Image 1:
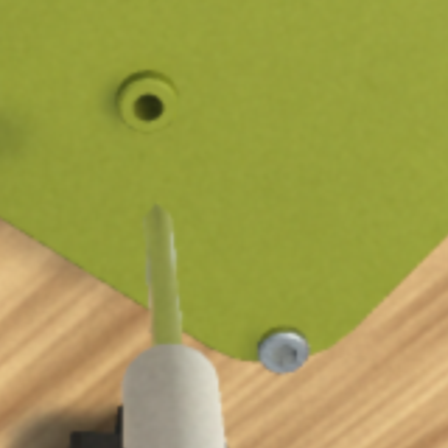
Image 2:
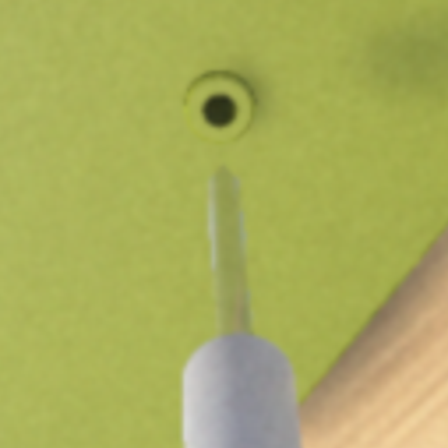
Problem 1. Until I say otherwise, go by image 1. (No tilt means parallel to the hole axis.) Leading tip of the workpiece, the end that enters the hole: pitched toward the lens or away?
Away
